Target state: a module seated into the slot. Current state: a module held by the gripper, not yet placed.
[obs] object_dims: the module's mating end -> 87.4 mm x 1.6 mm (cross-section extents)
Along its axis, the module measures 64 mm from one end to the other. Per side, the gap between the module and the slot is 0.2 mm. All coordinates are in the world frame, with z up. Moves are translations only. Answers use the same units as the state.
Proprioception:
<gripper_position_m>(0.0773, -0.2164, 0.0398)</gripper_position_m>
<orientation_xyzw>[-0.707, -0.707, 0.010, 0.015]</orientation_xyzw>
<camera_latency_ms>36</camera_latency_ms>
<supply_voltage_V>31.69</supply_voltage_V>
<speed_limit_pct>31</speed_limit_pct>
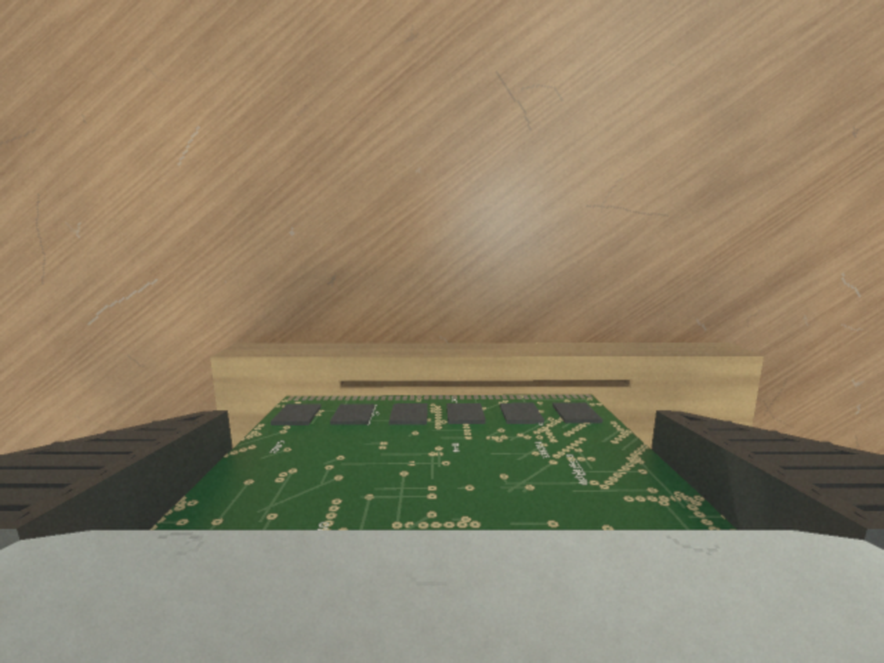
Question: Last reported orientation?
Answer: [-0.707, -0.707, 0.010, 0.015]

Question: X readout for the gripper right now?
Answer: 0.0773 m
